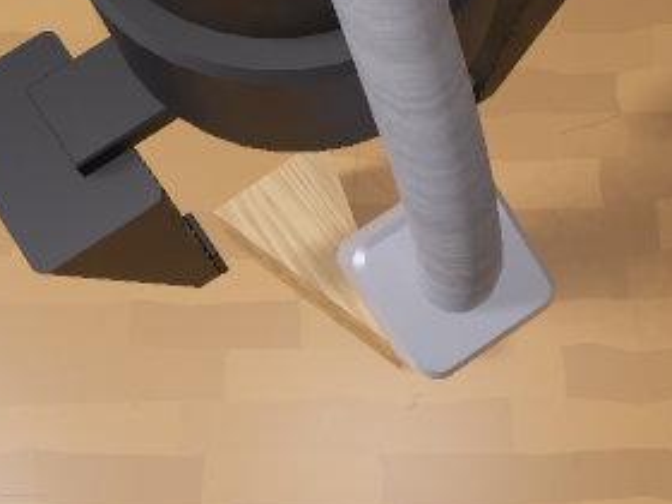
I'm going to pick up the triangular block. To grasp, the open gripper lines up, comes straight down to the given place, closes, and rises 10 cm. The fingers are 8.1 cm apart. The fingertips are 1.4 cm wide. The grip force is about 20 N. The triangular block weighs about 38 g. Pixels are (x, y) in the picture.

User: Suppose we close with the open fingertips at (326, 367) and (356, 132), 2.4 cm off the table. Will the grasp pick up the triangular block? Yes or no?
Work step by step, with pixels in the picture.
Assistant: Way in: clear.
The fingers overlap it by 1.7 cm from their tips.
Width at the pads: 4.5 cm
Once gripped, the pads press on it about 15° from head-on.
Weight: about 38 g
Center of mass: (316, 247), 0.8 cm horizontally from the middle of where it's gripped
The pads can hold that.
Answer: Yes
